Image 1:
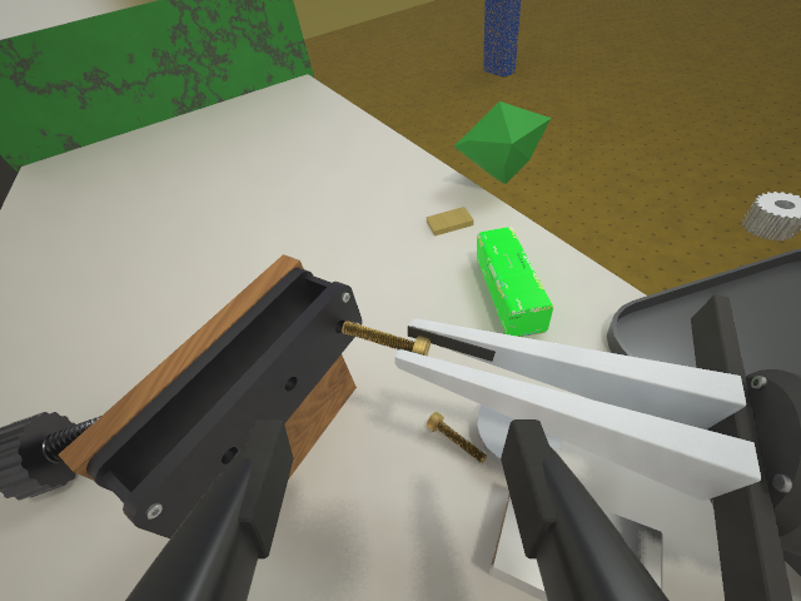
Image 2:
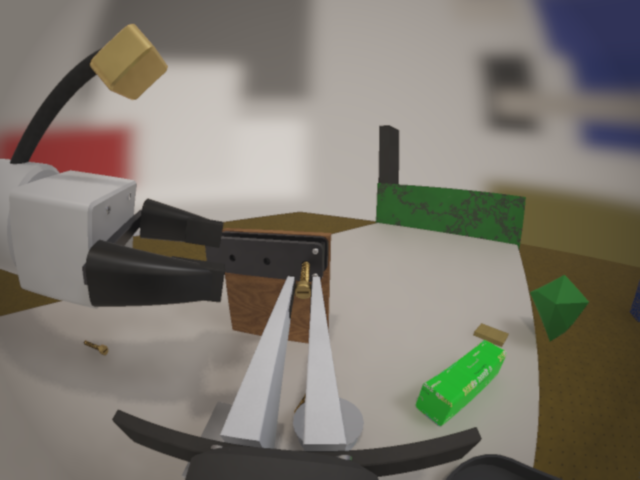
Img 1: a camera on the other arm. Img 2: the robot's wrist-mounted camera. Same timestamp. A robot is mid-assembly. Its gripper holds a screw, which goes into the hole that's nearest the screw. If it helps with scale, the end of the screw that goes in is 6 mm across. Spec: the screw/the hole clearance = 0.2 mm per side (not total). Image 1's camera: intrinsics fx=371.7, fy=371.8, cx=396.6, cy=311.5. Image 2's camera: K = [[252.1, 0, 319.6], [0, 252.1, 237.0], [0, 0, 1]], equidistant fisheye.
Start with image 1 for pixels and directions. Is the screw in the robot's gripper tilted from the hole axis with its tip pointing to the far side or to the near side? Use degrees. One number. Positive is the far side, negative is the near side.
-11.9

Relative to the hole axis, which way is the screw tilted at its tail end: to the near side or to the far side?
far side

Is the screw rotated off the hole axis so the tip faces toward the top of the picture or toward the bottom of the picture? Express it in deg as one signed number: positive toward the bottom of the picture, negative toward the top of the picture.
5.8

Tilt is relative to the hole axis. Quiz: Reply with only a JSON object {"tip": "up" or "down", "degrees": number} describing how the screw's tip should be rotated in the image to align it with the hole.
{"tip": "up", "degrees": 5.8}

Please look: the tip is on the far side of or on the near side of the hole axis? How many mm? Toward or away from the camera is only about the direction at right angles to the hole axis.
far side, 0.5 mm
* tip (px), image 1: (344, 326)
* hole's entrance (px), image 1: (340, 326)
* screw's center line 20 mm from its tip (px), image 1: (386, 339)
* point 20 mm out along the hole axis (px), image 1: (376, 342)
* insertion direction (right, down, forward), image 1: [-0.84, -0.32, 0.45]
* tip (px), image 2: (306, 265)
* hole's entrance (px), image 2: (305, 264)
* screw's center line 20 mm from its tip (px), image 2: (304, 278)
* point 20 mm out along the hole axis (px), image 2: (298, 273)
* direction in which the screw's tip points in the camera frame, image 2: [0.00, -0.35, 0.94]
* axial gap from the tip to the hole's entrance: 1.8 mm
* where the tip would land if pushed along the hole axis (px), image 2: (306, 264)
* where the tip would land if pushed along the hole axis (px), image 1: (341, 325)
